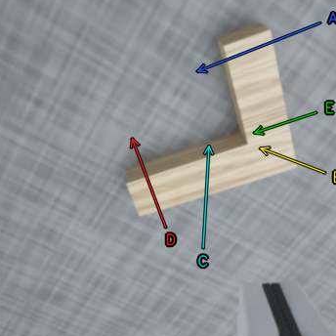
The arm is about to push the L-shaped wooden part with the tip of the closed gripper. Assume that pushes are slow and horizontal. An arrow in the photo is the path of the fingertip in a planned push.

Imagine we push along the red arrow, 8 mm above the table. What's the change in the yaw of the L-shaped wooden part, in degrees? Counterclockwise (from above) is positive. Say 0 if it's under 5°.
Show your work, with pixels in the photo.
The push goes from (165, 227) to (132, 138).
In the photo, it goes mostly up.
The center of mass is at (224, 139).
The push's line passes left of the center of mass.
Pushing up, left of the center of mass, turns it clockwise.
Answer: -39
